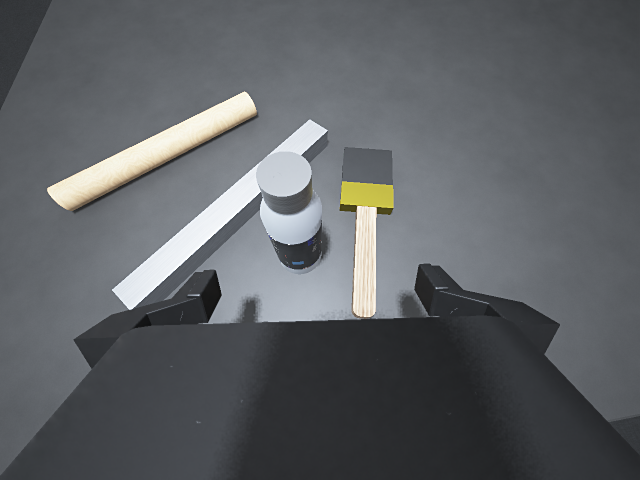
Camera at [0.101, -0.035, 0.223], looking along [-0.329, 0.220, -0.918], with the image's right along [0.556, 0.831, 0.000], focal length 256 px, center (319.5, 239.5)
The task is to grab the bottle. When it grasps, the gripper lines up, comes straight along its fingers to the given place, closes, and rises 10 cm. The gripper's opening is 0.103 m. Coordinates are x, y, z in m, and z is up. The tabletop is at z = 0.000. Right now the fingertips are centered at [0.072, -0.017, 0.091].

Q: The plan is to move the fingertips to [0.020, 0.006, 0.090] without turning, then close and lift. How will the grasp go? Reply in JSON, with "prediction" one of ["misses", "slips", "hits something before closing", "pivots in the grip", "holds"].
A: {"prediction": "holds"}

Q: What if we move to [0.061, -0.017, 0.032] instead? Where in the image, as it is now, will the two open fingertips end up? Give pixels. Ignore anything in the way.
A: [241, 289] and [378, 285]

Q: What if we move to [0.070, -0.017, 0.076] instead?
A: [227, 285] and [403, 280]

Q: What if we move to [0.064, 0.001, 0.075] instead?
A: [250, 261] and [419, 256]

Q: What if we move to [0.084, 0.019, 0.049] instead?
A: [296, 282] and [445, 277]
